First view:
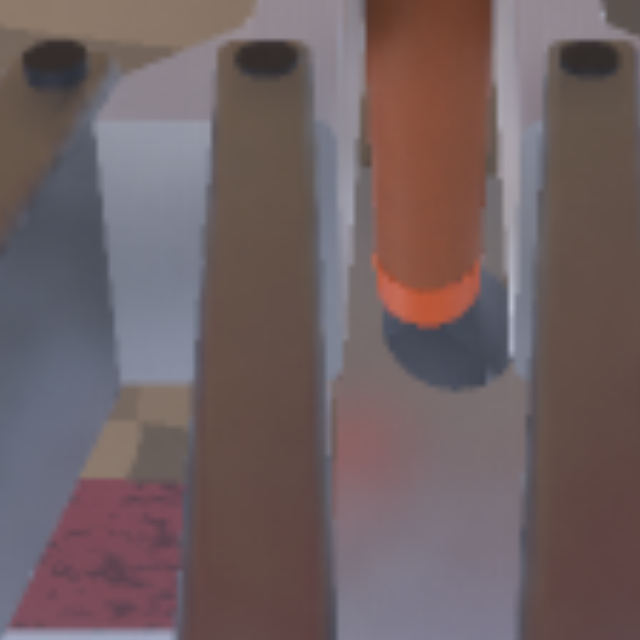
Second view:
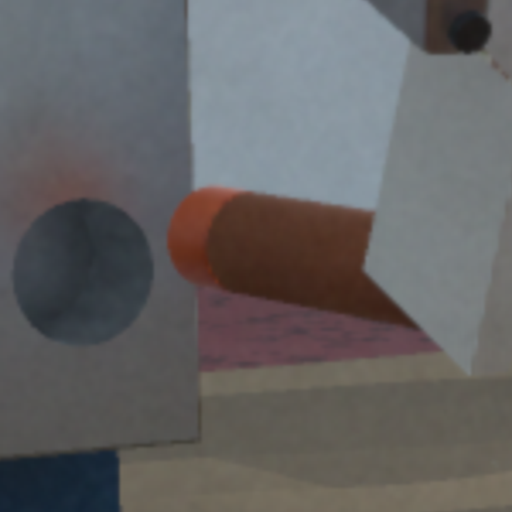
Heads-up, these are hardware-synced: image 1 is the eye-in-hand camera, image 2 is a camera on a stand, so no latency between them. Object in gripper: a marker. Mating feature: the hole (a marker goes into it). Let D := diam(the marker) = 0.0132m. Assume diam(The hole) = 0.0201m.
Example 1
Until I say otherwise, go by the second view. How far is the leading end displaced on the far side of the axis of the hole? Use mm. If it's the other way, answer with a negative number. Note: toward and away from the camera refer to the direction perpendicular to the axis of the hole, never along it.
+5.4

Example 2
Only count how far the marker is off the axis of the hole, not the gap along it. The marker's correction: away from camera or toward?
Toward the camera.

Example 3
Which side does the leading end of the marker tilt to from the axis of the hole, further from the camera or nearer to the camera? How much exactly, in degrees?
Nearer, 10°
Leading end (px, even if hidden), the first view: (428, 280)
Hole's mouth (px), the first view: (451, 322)
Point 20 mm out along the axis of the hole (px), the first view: (479, 258)
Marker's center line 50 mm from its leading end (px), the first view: (429, 56)
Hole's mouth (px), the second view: (83, 272)
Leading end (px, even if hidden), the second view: (207, 236)
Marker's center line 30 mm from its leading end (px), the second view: (335, 258)
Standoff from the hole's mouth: 25.8 mm
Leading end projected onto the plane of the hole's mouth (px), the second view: (136, 219)
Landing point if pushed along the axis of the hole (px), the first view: (396, 364)

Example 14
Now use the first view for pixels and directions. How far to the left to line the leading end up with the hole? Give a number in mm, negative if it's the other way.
-5.0

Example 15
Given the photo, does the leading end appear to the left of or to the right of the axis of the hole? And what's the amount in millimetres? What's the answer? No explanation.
Left, 5.0 mm
